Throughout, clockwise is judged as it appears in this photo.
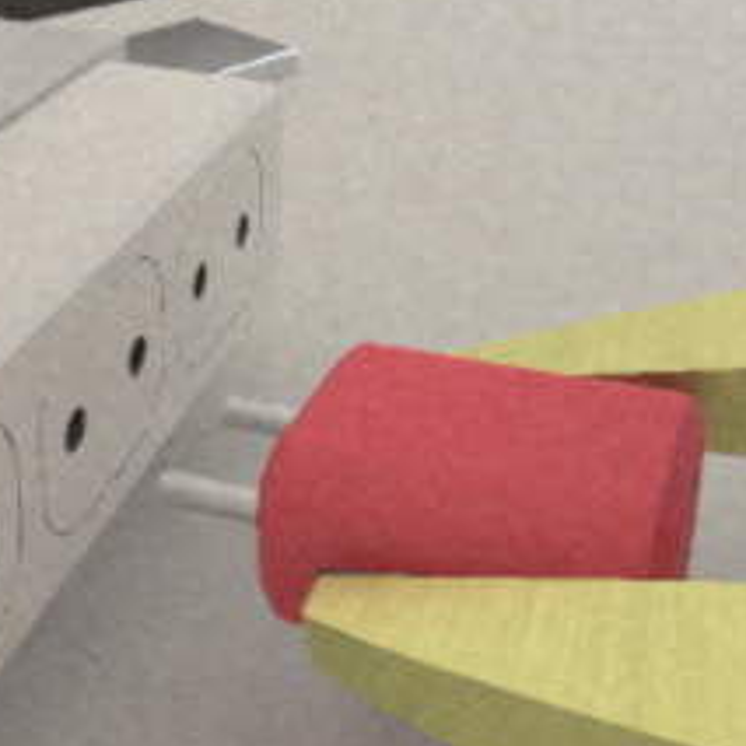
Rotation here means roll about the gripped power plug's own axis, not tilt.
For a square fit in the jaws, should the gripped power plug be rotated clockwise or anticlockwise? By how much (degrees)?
0°
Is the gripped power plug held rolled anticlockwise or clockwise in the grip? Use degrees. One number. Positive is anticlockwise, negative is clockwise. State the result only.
0
